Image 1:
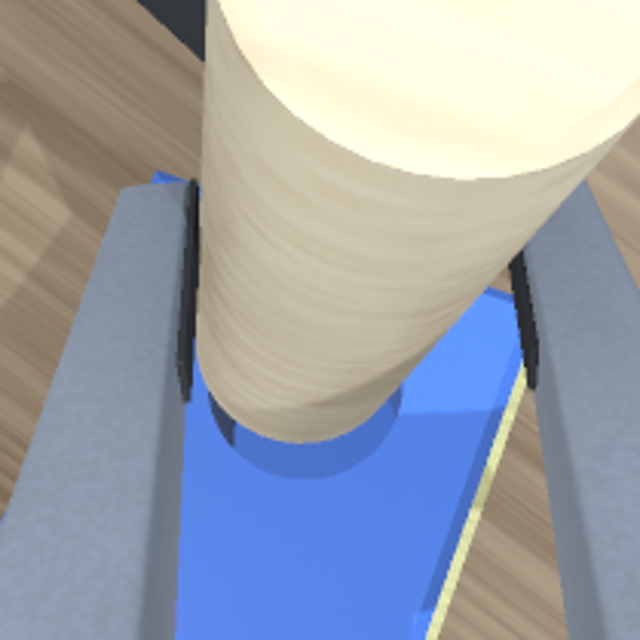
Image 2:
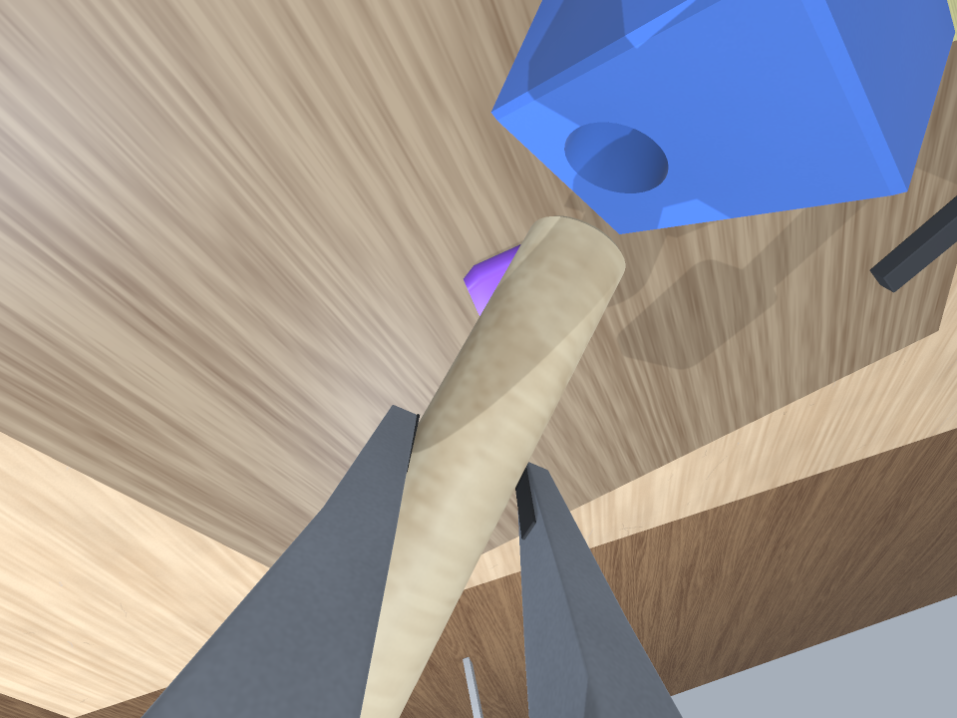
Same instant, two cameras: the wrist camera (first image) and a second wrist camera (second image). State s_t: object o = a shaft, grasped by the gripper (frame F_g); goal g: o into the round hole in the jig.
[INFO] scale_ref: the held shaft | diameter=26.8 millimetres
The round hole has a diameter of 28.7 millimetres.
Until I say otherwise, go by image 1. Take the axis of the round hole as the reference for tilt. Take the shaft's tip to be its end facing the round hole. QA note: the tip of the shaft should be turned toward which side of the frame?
Right
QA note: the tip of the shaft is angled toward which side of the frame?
Left
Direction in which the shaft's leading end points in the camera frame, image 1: [-0.04, 0.26, 0.96]
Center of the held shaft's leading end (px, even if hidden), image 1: (299, 340)
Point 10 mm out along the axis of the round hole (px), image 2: (601, 192)
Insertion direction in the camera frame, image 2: [0.39, -0.91, 0.14]
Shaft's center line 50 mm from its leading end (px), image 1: (338, 241)
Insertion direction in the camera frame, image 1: [0.08, 0.32, 0.94]
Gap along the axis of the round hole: 27.3 mm
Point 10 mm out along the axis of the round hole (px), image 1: (301, 366)
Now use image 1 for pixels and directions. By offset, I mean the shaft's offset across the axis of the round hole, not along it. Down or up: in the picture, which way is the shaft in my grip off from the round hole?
down
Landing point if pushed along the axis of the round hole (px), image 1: (308, 386)
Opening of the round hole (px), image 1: (304, 381)
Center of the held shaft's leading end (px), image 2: (578, 247)
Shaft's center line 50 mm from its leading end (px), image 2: (487, 415)
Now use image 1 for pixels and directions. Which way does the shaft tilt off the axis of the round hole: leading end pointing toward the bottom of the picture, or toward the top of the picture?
Up
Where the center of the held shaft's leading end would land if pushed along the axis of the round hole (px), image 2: (614, 158)
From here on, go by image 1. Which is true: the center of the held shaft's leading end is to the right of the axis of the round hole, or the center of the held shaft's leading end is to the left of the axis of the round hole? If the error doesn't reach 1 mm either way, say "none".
none
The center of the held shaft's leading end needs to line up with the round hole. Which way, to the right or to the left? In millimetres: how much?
Left, 0.5 mm
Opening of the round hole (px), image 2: (614, 160)
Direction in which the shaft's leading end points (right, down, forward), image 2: [0.48, -0.85, 0.23]
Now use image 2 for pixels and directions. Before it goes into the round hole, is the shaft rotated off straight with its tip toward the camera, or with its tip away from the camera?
It's rotated with its tip away from the camera.
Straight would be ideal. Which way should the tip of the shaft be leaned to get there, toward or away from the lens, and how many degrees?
Toward the lens, 5.5°
